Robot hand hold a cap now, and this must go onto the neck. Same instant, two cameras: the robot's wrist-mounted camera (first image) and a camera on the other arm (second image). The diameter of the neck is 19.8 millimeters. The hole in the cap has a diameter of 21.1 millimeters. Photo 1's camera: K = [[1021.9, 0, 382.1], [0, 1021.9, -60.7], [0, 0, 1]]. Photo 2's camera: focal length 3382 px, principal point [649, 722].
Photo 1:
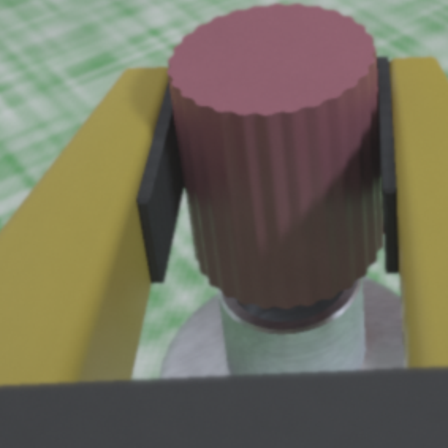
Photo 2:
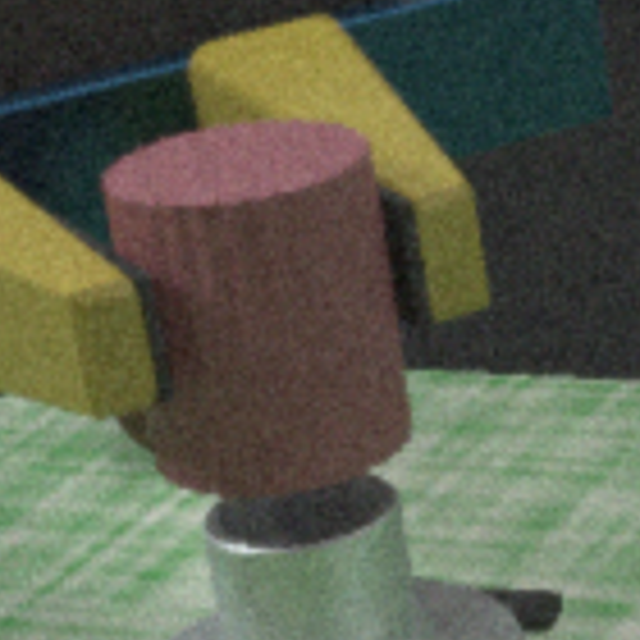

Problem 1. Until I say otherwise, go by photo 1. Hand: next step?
It's lined up and straight, so push it straight on.
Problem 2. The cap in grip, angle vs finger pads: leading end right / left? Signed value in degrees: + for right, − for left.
+0.5
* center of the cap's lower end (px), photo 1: [290, 237]
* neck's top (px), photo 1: [289, 276]
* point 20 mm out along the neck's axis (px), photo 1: [279, 158]
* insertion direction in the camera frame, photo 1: [0.03, 0.90, 0.43]
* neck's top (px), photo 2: [300, 507]
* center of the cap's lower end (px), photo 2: [284, 445]
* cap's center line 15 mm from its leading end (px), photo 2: [260, 300]
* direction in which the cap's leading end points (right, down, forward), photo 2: [0.11, 0.89, 0.45]
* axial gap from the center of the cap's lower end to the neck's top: 6.8 mm
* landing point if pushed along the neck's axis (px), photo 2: [295, 509]
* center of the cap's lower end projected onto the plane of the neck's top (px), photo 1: [293, 275]
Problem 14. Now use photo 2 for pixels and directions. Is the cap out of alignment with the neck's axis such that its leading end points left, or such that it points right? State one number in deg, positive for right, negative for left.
-0.5
